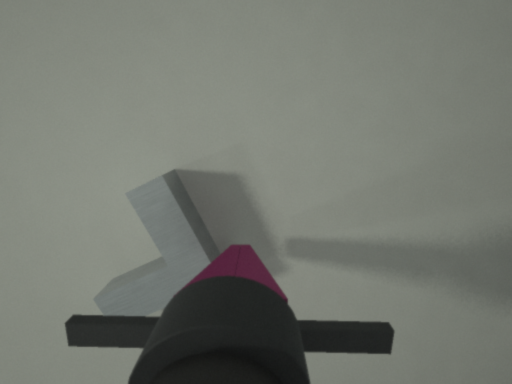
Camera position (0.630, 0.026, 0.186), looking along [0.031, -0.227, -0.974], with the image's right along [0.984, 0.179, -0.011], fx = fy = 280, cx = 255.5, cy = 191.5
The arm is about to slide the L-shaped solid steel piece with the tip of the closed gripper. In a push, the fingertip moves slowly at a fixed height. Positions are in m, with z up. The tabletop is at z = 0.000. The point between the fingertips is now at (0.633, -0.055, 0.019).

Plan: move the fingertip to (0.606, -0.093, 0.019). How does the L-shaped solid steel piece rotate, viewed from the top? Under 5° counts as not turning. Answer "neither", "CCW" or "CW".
CW

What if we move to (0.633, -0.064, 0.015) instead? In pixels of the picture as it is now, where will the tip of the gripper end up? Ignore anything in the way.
(239, 262)

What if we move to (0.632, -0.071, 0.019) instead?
(235, 275)
